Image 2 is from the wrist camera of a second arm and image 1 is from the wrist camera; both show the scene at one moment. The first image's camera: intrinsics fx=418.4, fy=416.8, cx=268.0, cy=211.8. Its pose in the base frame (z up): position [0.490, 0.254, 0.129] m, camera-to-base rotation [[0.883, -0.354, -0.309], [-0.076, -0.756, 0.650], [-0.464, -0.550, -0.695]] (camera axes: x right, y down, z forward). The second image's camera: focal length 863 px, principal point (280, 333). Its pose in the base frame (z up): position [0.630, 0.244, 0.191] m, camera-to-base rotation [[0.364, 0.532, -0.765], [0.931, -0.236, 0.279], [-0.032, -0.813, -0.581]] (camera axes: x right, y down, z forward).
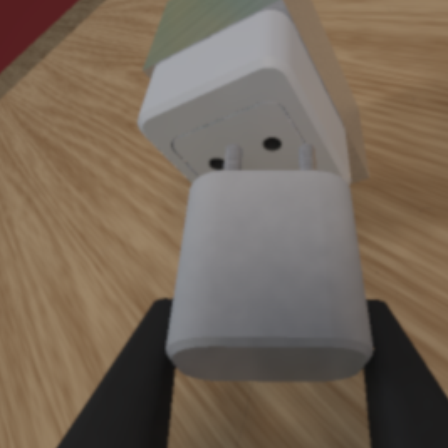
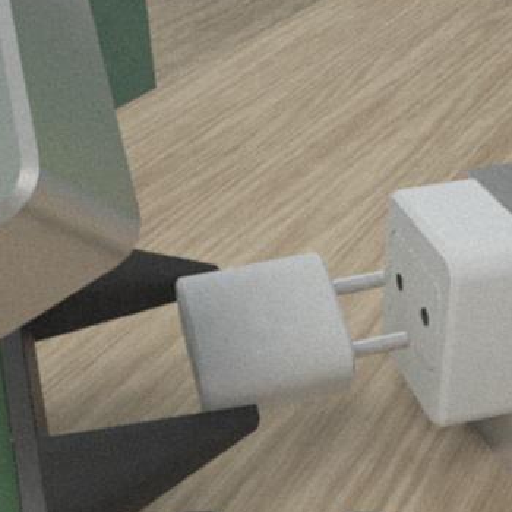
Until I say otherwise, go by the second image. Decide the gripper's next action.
Roll the grasped object 27.6 degrees anticlockwise, as seen from its back end. Shift the grasped object 0.0017 m toward the top of the picture and 0.0146 m away from the viewer. Then guide it straight in.
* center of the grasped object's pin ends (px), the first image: (270, 148)
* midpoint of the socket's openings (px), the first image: (244, 154)
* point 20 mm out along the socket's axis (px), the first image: (239, 206)
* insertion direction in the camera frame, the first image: [0.03, -0.79, 0.61]
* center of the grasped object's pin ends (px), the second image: (396, 307)
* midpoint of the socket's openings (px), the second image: (411, 298)
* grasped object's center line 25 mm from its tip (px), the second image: (306, 326)
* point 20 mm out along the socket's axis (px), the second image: (345, 310)
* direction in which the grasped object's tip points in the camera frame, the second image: [0.96, -0.20, 0.17]
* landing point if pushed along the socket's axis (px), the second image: (431, 301)
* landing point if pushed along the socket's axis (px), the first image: (271, 123)
